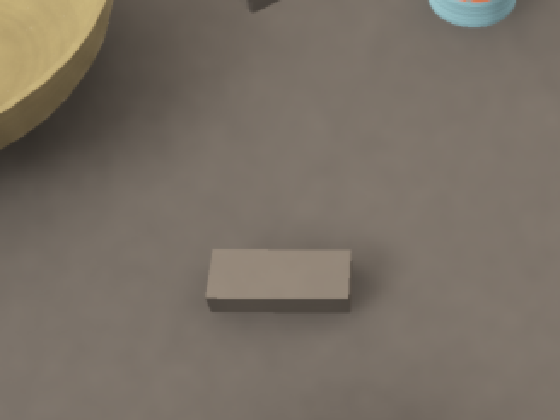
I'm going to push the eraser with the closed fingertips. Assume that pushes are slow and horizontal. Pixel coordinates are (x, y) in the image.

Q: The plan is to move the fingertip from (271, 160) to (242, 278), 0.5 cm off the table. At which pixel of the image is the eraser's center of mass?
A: (281, 281)

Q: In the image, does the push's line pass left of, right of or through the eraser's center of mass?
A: Left of it

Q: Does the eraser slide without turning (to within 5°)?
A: No
